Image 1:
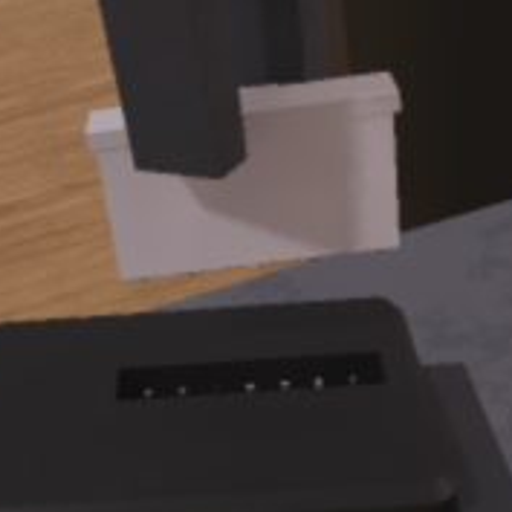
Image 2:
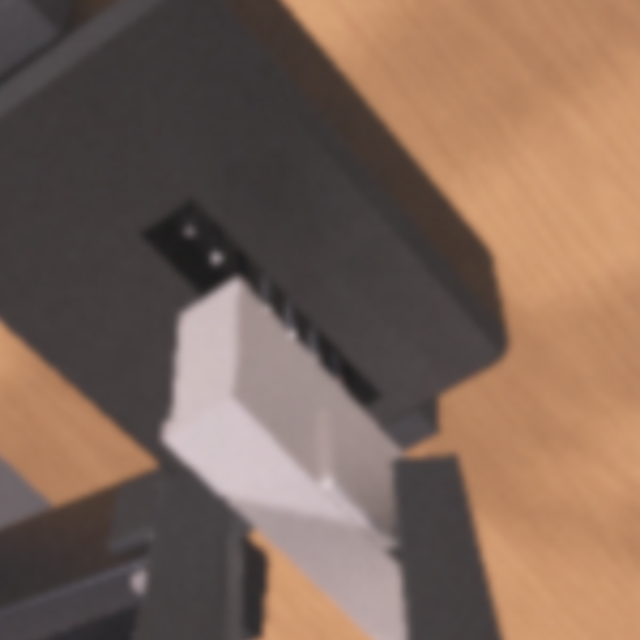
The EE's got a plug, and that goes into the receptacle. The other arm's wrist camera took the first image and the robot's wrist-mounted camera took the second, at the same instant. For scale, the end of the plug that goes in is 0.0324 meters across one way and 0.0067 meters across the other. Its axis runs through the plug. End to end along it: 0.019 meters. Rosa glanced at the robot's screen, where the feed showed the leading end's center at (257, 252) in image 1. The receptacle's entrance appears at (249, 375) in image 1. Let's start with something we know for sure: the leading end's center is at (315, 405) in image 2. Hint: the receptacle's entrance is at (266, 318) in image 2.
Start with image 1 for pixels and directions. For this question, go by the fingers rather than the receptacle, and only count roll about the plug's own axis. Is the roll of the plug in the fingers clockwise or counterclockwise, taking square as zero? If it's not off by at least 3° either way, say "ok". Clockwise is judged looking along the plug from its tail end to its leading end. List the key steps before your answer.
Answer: Across its leading end, its midline runs from (122, 269) to (394, 236)
Square in the fingers, that would run from (144, 235) to (385, 272)
So it's rolled about 32° counterclockwise
Final answer: Counterclockwise
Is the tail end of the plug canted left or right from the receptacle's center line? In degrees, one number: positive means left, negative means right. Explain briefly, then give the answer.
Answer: Leading end at (257, 252)
10 mm back along its center line: (248, 175)
If it were straight, that would be at (253, 175)
The difference has a component of 5.2 px left
At about 8.8 px/mm, that's 5.2 / 8.8 = 0.6 mm
Its tail end leans asin(0.6 / 10) = 3° that way, so its leading end points right
Final answer: 3
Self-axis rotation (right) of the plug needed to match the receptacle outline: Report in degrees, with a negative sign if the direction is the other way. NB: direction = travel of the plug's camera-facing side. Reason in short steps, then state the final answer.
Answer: Across its leading end, its midline runs from (122, 269) to (394, 236)
Matched to the receptacle, that would run from (122, 269) to (394, 236)
So it's rolled about 0°
Final answer: 0
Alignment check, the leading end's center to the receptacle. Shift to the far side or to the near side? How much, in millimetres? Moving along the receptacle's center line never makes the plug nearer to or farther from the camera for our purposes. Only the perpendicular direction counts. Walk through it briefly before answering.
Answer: Image 1: leading end at (257, 252), receptacle at (249, 375)
Image 2: leading end at (315, 405), receptacle at (266, 318)
Let g be the gap along the axis, d the offset away from image 1's camera, and s the offset to the right in image 1
s ≈ 1.8 mm
In image 1 it looks 14.5 mm out along the axis: 0.82 g + 0.57 d = 14.5
In image 2 it looks 8.4 mm out along the axis: 0.63 g - 0.45 d + 0.64 s = 8.4
Solving: g = 14.6 mm, d = 4.4 mm
Final answer: Near side, 4.4 mm
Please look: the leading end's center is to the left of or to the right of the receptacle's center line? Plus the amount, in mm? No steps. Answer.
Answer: Right, 1.8 mm
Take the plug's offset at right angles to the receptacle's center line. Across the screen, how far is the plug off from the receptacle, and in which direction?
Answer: 1.8 mm to the right
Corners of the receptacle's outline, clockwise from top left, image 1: (118, 368), (379, 351), (388, 383), (115, 401)
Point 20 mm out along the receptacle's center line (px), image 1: (240, 230)
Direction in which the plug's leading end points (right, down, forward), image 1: [0.13, 0.86, 0.50]
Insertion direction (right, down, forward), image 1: [0.07, 0.85, 0.52]
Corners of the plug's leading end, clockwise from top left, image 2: (181, 313), (238, 276), (439, 490), (384, 520)
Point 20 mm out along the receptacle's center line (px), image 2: (269, 452)
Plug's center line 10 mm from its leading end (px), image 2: (318, 473)
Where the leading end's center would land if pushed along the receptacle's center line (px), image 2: (310, 310)
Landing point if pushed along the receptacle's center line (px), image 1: (263, 355)
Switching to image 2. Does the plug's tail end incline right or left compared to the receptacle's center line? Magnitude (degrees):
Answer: Left, 1°
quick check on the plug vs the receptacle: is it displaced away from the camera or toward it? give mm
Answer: toward the camera, 0.9 mm
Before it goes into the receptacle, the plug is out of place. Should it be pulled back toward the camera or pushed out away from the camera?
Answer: Pushed out
